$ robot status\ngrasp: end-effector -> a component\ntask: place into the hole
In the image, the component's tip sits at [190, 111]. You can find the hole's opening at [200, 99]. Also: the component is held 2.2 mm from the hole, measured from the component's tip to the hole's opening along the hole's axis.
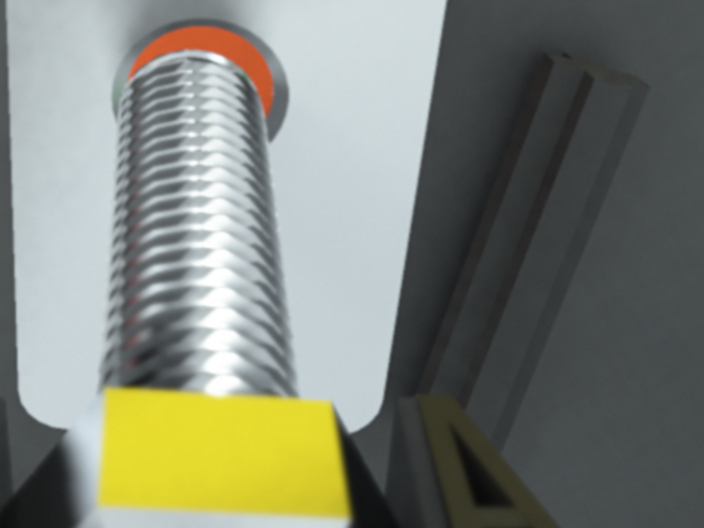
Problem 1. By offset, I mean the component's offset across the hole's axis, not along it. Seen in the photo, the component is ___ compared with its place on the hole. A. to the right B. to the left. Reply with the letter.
B
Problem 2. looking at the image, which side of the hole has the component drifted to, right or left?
left
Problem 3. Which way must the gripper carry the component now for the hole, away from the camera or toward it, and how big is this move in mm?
Toward the camera, 1 mm.
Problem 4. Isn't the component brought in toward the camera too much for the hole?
No
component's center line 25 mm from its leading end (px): [193, 213]
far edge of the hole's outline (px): [202, 162]
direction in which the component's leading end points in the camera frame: [0.00, -0.51, 0.86]
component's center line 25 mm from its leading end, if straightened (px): [193, 213]
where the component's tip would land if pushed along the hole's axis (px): [190, 103]
